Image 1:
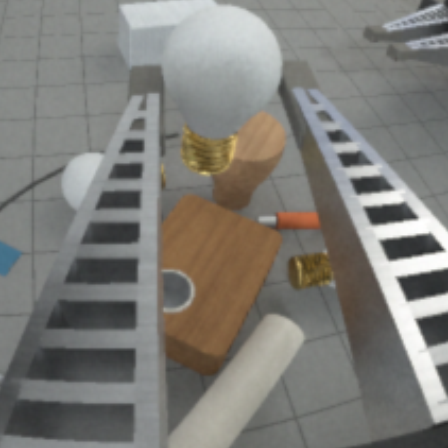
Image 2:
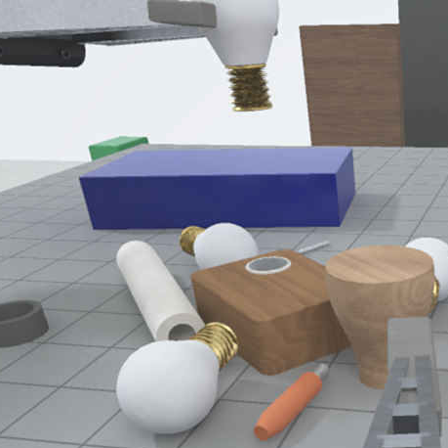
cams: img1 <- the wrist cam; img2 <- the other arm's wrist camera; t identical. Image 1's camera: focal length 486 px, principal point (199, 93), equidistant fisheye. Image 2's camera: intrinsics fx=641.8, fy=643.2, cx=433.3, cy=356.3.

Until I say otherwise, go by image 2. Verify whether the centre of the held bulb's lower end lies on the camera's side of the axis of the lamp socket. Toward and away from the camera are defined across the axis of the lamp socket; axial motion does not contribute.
Yes

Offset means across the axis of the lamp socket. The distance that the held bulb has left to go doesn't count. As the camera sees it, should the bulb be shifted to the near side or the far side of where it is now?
the far side

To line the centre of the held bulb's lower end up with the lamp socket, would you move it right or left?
Left
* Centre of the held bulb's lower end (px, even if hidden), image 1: (206, 157)
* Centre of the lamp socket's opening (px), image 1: (169, 289)
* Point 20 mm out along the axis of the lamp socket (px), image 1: (172, 264)
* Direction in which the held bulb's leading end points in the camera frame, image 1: [-0.11, 0.77, 0.63]
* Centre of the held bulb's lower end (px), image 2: (253, 109)
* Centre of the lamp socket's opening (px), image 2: (268, 264)
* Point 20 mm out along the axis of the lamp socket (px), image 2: (262, 223)
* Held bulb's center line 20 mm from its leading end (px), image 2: (243, 55)
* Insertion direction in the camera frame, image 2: [0.02, 0.88, 0.48]
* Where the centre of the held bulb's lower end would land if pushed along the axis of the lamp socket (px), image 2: (276, 271)
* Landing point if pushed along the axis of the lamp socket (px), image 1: (186, 271)

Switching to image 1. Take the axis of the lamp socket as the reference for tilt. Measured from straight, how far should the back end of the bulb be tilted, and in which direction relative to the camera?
2°, away from the camera

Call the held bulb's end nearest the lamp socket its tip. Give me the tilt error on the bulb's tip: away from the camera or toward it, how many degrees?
Away from the camera, 2°
